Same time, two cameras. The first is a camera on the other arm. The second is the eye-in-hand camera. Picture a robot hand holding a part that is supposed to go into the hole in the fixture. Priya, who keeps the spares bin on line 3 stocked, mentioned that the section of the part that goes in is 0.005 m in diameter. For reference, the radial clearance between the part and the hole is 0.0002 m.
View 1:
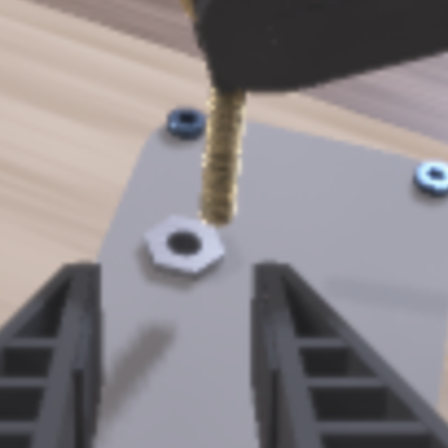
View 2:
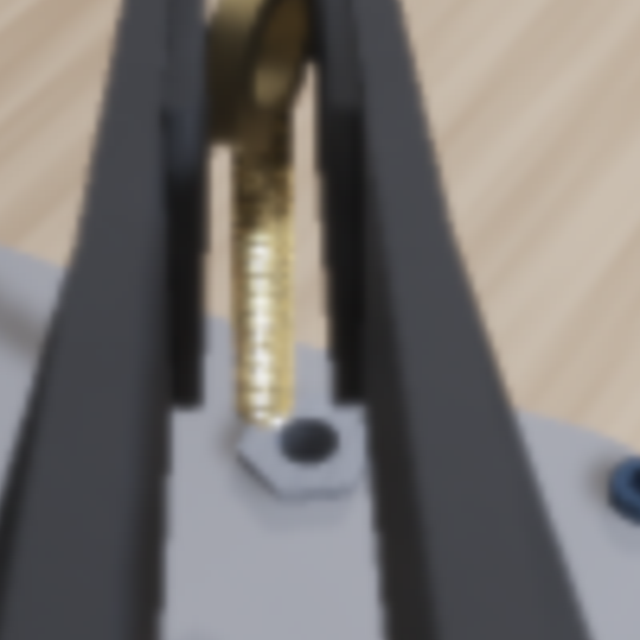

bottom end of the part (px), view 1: [216, 216]
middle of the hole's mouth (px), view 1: [184, 243]
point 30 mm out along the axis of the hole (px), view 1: [205, 77]
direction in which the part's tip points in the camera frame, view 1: [-0.05, 0.69, 0.73]
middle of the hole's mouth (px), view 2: [308, 440]
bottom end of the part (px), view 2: [263, 406]
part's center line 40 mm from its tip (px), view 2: [261, 24]
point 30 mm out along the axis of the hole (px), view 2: [308, 195]
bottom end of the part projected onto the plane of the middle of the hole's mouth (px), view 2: [264, 469]
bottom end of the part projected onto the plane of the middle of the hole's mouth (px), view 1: [209, 259]
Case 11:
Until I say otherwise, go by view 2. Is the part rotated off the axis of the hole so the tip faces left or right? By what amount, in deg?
left, 0.6 deg
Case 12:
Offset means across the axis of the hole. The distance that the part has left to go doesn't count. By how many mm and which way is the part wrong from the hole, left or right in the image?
3.7 mm left
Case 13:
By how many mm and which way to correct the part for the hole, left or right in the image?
3.7 mm right
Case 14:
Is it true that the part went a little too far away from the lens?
No
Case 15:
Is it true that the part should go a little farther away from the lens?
Yes
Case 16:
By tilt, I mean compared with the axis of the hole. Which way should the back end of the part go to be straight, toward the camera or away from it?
Toward the camera, by 2.1°.
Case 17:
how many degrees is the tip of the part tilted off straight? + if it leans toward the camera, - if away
+2.1°
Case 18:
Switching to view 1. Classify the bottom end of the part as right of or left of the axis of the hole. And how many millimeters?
right, 4.0 mm
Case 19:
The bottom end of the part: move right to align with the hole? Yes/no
no
